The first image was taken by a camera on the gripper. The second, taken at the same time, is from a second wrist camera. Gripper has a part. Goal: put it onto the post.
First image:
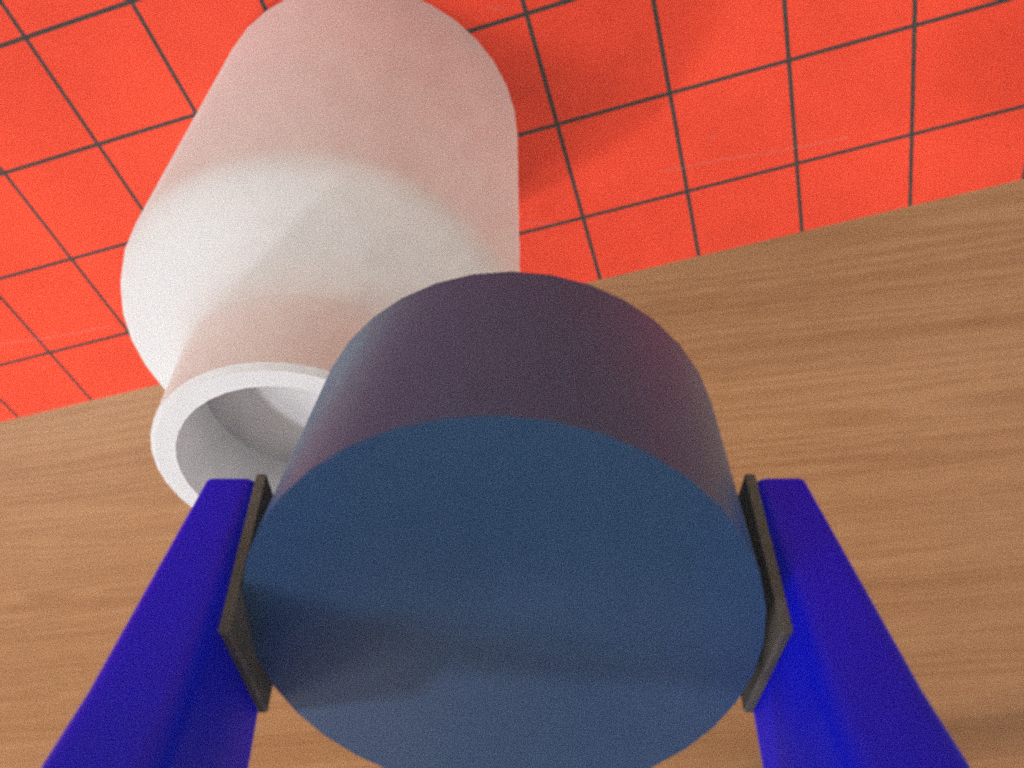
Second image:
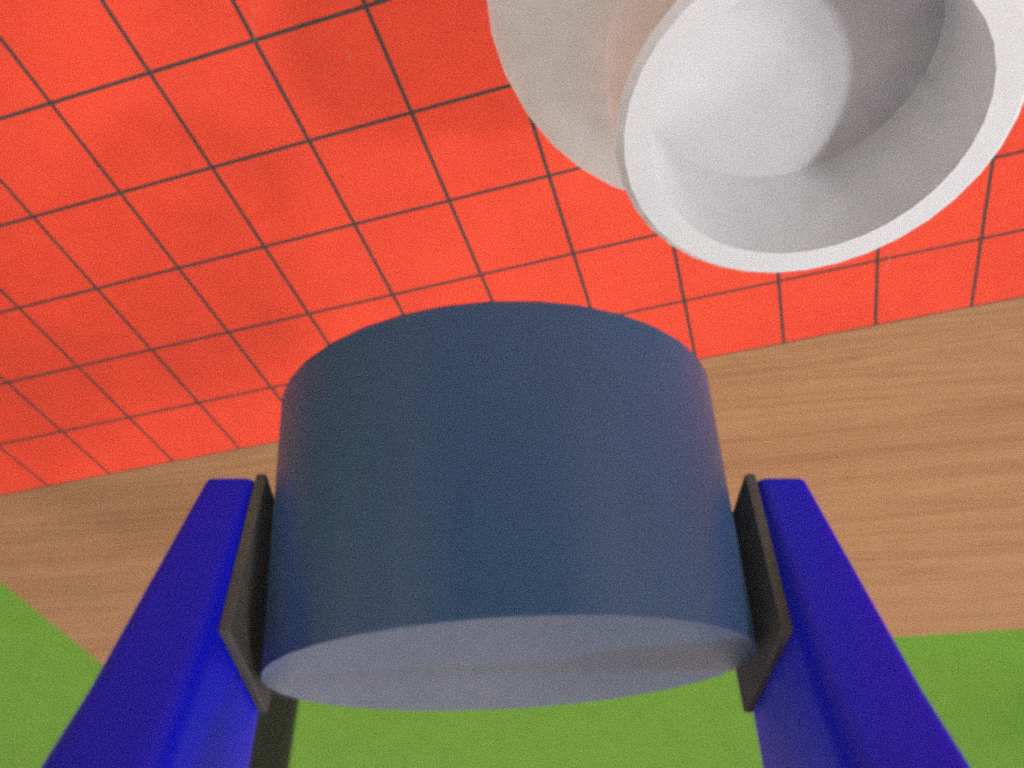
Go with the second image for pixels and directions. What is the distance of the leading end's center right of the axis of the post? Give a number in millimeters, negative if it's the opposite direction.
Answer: -41.3

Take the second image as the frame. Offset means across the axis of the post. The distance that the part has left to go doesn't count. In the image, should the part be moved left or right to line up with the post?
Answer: Right

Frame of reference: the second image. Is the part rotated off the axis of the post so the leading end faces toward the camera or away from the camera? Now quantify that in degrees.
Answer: Toward, 13°

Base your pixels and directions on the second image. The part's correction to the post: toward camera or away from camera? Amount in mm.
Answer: Toward camera, 16.6 mm.

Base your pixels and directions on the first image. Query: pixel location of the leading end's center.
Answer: (514, 455)

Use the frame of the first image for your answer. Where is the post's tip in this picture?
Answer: (291, 467)

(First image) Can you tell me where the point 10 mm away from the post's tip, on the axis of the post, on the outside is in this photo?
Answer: (280, 516)

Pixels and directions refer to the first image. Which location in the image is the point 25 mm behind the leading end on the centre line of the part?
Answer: (503, 598)

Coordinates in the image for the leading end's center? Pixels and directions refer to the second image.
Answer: (496, 416)

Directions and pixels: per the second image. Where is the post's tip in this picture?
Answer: (817, 126)

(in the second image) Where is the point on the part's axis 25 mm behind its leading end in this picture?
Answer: (508, 627)

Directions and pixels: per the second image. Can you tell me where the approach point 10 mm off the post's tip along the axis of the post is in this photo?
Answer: (839, 180)

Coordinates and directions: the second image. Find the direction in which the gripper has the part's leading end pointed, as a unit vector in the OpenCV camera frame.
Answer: [-0.05, -0.88, 0.46]

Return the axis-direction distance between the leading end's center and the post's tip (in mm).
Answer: 20.6 mm

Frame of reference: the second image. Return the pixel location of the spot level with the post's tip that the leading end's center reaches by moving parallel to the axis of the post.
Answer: (497, 297)

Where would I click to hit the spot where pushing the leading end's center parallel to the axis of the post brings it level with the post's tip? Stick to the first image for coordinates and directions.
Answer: (513, 347)

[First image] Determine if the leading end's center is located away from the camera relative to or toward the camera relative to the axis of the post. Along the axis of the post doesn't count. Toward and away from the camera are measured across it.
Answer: Toward

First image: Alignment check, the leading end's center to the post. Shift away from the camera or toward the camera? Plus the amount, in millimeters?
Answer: Away, 32.0 mm
